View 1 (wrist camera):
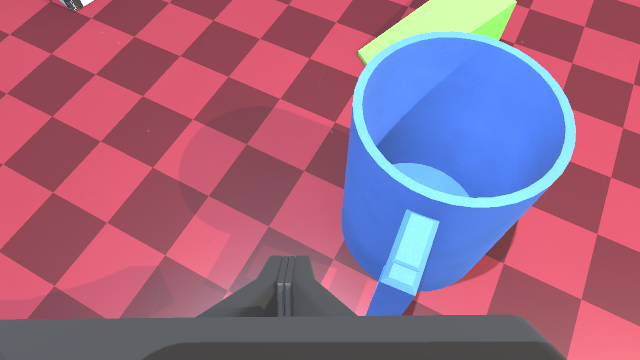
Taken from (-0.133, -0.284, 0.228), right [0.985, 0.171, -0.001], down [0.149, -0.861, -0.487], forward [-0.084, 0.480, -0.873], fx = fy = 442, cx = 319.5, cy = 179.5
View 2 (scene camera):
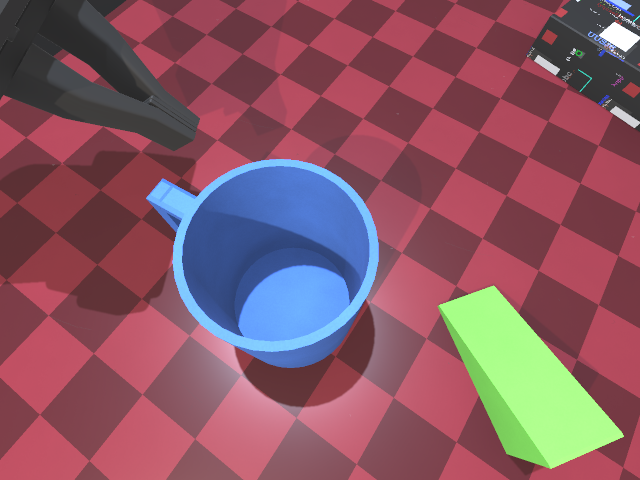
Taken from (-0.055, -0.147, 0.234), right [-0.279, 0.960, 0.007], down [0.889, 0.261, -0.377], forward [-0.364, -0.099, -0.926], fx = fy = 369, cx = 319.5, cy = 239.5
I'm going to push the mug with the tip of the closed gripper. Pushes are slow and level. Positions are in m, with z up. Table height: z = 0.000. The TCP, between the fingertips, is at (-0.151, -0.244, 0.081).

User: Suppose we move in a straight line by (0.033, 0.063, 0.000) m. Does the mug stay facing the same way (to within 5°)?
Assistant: No.

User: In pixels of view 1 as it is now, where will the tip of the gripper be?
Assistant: (403, 141)
